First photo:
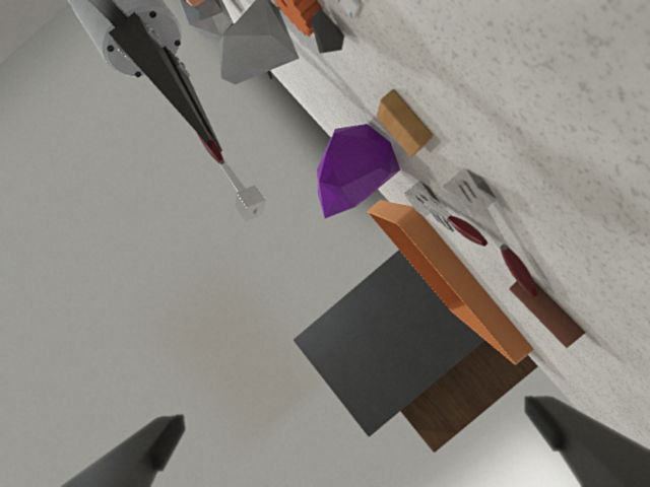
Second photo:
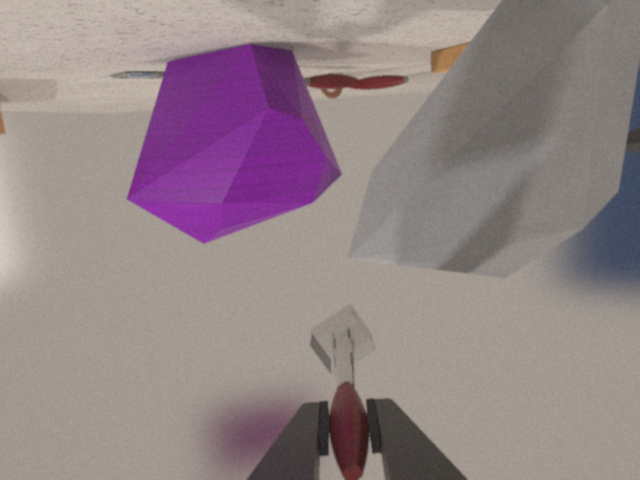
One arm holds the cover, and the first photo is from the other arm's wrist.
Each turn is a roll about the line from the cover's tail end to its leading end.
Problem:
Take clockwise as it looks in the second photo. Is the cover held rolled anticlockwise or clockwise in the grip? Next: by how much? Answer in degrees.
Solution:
31° anticlockwise
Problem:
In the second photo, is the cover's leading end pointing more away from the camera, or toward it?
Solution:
away
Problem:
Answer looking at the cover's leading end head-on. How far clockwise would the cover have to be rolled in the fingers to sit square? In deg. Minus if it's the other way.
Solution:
-31
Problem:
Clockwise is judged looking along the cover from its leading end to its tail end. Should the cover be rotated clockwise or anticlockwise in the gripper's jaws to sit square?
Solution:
anticlockwise
